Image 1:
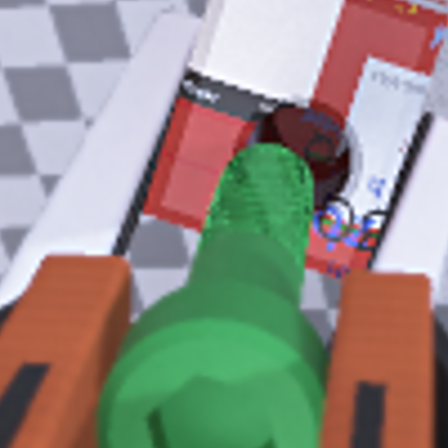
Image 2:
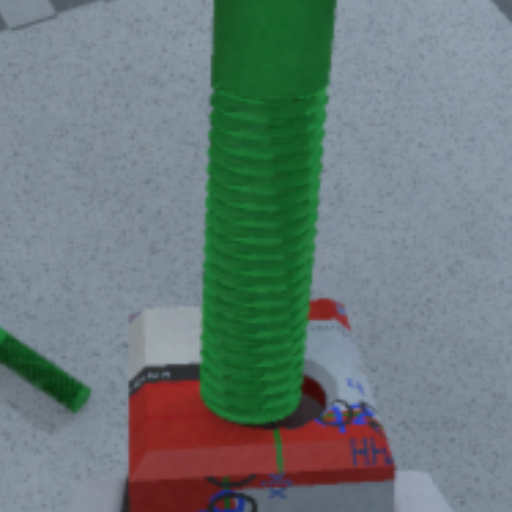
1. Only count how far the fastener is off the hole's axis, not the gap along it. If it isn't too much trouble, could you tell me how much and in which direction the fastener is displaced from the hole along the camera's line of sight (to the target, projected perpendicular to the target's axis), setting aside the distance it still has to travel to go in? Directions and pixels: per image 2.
3.5 mm toward the camera
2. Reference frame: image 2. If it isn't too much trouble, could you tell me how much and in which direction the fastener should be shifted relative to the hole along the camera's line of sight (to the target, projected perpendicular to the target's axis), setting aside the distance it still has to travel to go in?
3.5 mm away from the camera
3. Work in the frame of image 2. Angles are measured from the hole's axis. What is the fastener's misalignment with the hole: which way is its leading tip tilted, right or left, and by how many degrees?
Left, 3.9 degrees
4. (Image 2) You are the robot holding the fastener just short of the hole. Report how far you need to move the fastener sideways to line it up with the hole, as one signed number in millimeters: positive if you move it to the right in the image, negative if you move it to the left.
+1.9 mm
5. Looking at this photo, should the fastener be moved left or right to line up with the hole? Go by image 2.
It should be moved right.
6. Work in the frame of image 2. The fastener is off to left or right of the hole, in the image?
Left
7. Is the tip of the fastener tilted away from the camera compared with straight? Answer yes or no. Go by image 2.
yes
